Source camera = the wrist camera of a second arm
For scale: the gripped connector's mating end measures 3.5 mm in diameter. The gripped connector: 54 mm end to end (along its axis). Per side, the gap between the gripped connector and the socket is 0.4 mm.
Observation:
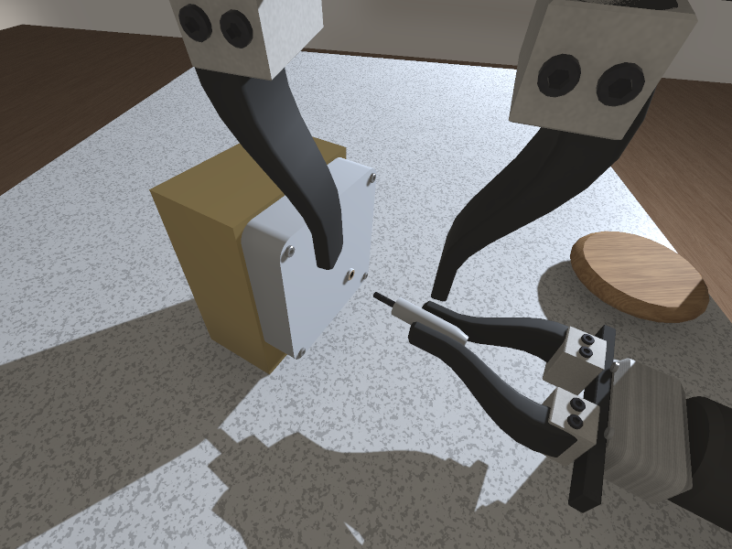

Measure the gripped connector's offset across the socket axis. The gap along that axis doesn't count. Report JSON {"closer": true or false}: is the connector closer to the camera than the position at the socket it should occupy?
{"closer": true}
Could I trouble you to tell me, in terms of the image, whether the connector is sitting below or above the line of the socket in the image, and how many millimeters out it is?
Below, 4.4 mm
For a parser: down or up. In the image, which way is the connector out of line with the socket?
down
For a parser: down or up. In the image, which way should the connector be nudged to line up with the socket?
up
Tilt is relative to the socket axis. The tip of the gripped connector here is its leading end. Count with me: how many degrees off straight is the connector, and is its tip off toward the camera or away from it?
3.3 degrees, away from the camera.
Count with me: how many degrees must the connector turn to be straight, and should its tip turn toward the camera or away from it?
3.3 degrees, toward the camera.
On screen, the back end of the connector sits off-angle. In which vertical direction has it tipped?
Down
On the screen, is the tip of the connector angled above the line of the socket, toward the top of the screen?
Yes
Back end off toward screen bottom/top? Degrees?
Toward screen bottom, 3.3°
